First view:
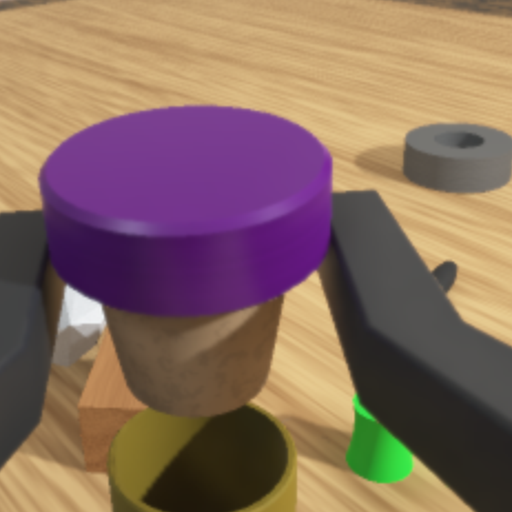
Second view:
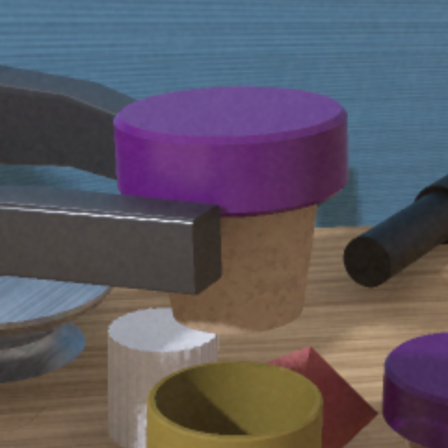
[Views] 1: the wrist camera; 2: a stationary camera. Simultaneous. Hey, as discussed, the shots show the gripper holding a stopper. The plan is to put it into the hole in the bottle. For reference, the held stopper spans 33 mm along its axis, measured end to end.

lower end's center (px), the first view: (196, 366)
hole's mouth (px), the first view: (201, 451)
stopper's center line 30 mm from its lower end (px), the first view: (185, 178)
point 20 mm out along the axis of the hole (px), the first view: (195, 341)
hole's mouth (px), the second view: (235, 397)
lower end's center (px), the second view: (238, 309)
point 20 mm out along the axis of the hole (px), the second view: (238, 283)
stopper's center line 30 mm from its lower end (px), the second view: (232, 129)
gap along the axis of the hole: 16 mm
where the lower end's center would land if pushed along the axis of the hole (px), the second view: (236, 397)
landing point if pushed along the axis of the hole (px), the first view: (201, 451)
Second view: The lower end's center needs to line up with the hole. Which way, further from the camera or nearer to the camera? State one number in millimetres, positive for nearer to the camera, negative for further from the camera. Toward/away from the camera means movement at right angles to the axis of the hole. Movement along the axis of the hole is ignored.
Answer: 0
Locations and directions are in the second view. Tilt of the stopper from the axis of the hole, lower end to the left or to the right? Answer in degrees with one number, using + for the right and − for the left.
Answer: 3.1
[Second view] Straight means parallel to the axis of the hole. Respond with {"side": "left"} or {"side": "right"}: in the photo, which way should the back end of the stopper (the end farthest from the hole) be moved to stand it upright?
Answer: {"side": "right"}
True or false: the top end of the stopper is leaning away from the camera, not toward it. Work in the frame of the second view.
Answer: True
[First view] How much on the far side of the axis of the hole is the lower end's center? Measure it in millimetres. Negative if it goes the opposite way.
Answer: 0
